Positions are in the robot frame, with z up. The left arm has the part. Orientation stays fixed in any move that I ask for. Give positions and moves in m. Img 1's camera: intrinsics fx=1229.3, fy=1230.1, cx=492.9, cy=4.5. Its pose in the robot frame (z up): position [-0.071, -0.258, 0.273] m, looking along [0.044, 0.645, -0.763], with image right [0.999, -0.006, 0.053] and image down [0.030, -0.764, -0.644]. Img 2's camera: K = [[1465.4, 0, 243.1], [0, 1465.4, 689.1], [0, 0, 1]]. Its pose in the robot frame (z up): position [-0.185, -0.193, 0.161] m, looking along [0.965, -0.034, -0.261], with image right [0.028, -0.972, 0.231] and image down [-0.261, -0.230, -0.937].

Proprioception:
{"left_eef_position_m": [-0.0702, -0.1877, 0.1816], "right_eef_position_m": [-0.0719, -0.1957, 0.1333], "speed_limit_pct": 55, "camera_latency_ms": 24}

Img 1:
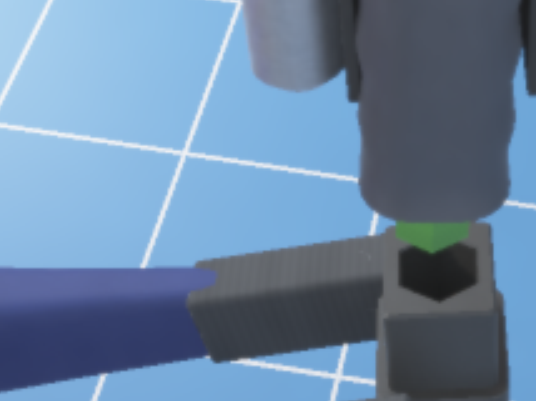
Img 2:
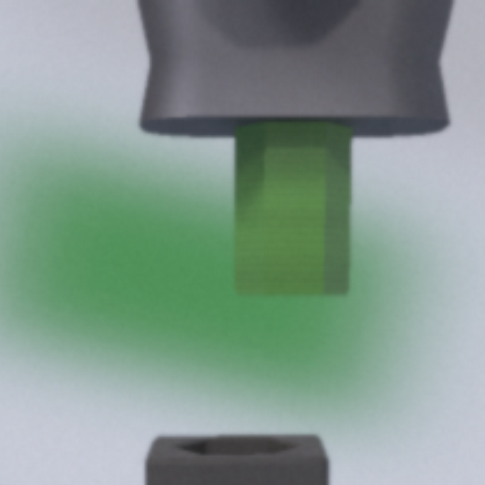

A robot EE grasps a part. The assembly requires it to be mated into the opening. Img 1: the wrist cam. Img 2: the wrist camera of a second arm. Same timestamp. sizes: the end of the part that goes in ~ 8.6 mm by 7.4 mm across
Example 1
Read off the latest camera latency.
24 ms

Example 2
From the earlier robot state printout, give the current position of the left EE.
[-0.0702, -0.1877, 0.1816]

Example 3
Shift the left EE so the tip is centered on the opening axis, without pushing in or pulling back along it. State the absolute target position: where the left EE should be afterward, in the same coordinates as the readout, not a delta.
[-0.0698, -0.1835, 0.1806]
